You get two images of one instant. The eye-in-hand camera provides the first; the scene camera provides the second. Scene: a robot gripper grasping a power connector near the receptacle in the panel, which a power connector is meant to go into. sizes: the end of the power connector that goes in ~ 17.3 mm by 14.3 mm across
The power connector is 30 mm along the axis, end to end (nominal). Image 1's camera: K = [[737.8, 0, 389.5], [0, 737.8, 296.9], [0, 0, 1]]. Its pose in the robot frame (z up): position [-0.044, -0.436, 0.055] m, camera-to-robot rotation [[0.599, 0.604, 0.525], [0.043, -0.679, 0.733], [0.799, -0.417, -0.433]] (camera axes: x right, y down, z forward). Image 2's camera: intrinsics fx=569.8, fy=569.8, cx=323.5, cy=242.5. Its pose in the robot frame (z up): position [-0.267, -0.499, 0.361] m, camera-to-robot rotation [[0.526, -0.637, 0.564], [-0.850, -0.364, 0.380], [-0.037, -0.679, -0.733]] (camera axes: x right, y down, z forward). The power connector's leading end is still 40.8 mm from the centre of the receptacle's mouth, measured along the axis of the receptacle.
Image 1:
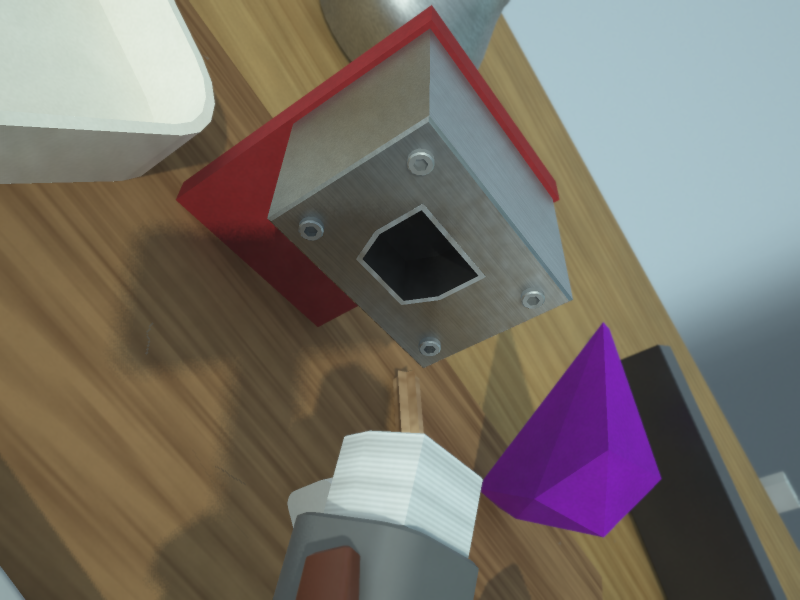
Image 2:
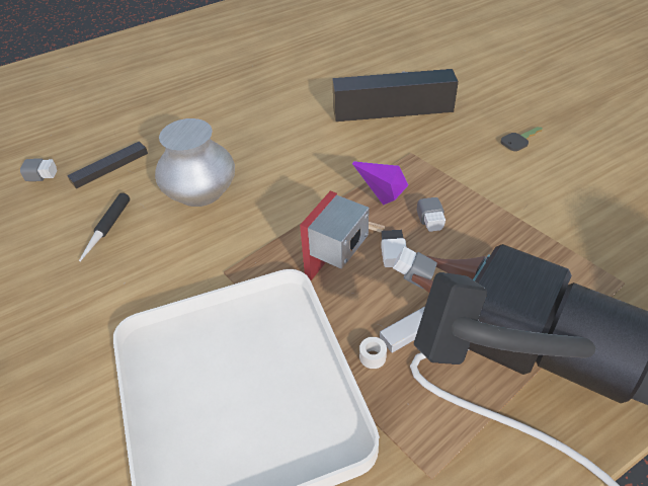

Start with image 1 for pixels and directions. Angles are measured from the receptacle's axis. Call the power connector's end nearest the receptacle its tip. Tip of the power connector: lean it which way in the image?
Left

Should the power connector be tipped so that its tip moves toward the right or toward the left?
Its tip should move toward the left.

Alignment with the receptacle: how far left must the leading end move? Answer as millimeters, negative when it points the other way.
-0.2

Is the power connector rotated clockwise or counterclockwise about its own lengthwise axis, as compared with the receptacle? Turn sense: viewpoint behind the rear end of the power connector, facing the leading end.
clockwise

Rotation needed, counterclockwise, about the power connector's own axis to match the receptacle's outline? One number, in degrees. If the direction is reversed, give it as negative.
8

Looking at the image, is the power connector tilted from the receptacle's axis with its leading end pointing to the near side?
yes

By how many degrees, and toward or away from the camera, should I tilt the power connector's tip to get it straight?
20 degrees, away from the camera.

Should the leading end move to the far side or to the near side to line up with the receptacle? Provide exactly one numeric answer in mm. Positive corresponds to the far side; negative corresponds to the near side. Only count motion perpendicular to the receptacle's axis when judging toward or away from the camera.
-0.1

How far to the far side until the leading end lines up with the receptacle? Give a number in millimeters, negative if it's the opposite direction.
-0.1
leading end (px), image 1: [410, 453]
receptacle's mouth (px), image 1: [416, 262]
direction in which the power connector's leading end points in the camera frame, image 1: [0.23, -0.87, 0.44]
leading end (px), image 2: [398, 258]
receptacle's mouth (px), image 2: [355, 240]
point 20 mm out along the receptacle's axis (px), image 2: [375, 248]
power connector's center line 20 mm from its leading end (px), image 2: [419, 269]
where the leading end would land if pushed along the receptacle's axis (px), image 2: [355, 240]
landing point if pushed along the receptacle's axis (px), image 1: [415, 263]

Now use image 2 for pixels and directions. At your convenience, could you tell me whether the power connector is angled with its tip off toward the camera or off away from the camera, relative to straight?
Toward

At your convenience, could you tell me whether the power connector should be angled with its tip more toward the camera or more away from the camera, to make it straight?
Away
